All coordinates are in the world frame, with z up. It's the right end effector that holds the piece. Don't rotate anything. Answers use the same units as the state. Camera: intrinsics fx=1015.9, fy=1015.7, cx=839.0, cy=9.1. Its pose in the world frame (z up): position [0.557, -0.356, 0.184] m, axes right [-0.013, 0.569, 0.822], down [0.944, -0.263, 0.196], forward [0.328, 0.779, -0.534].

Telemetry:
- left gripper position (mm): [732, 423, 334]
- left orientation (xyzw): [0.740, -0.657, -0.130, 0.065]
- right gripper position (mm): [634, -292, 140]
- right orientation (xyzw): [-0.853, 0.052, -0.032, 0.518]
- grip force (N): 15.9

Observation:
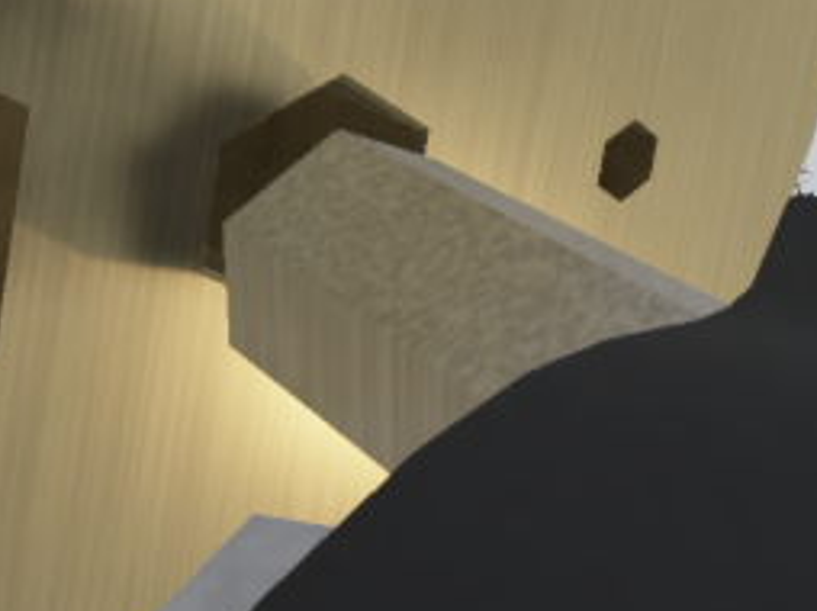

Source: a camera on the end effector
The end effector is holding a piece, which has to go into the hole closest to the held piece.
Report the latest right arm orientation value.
[-0.853, 0.052, -0.032, 0.518]

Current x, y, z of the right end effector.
[634, -292, 140]

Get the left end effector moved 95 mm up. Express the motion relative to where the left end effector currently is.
[0, 0, 95]
